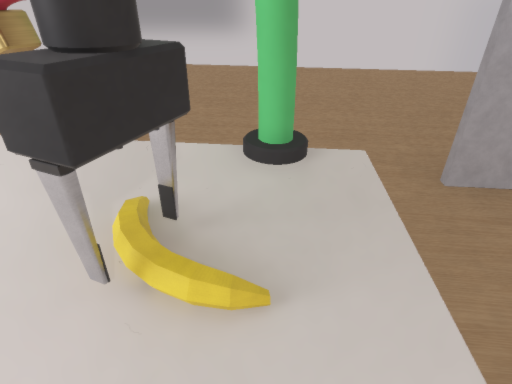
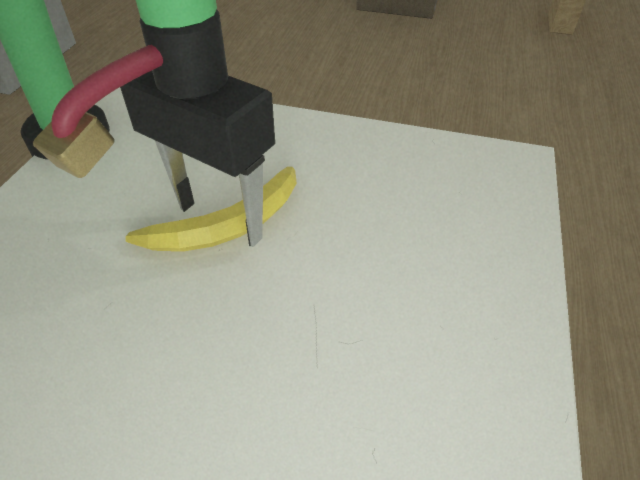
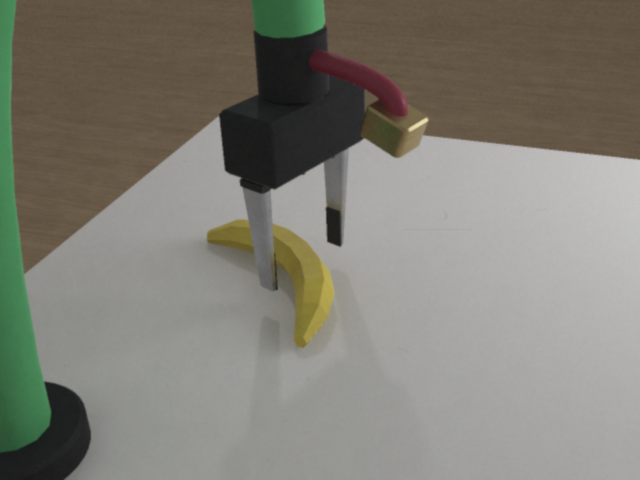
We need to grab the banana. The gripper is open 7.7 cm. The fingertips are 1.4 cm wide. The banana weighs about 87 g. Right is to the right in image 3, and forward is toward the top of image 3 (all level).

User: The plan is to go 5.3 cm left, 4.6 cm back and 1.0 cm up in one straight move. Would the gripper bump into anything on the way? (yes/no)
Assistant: yes
